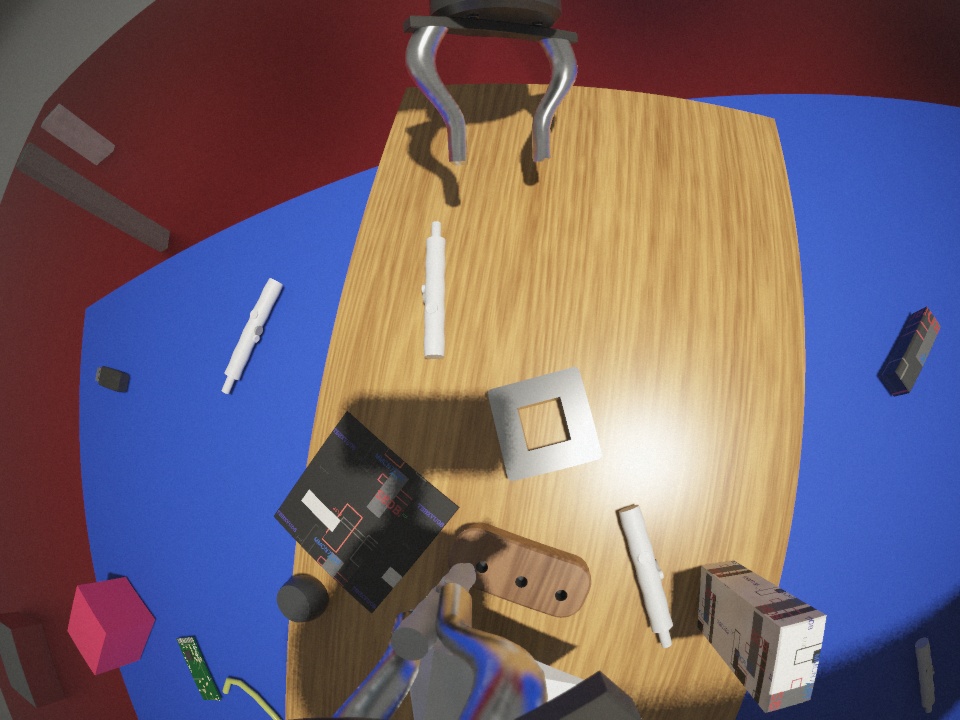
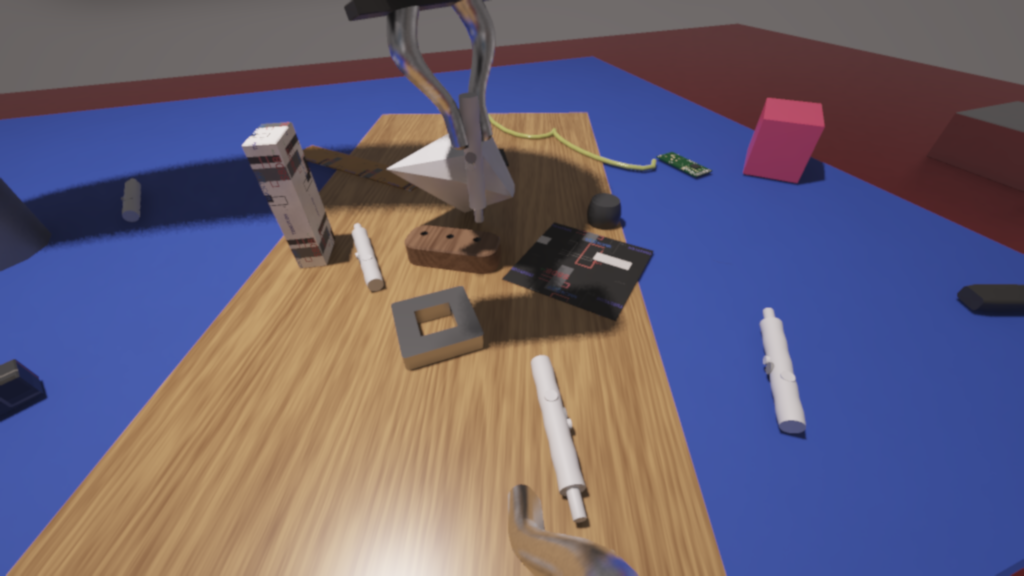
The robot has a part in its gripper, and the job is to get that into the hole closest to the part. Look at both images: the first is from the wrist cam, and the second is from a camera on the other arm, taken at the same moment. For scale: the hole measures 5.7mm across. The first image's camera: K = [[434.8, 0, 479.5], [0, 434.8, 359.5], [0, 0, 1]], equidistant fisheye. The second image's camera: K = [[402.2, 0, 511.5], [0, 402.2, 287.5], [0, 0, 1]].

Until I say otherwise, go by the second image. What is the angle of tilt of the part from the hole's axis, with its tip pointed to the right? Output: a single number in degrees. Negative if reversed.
0
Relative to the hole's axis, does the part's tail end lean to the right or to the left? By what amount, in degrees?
0°
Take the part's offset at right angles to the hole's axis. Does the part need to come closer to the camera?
No.
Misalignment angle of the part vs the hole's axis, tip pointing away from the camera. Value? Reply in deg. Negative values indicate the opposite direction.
-1
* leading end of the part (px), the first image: [468, 568]
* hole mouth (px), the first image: [481, 567]
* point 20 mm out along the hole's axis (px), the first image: [473, 579]
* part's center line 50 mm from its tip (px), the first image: [436, 610]
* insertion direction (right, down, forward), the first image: [0.17, 0.20, 0.96]
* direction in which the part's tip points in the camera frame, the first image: [0.17, 0.19, 0.97]
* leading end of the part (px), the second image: [479, 220]
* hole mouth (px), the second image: [476, 239]
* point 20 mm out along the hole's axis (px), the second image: [474, 214]
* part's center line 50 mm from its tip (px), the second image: [472, 144]
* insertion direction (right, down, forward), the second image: [0.02, 0.75, 0.66]
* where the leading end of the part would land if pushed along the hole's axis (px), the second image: [481, 242]
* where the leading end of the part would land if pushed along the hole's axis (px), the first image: [475, 559]
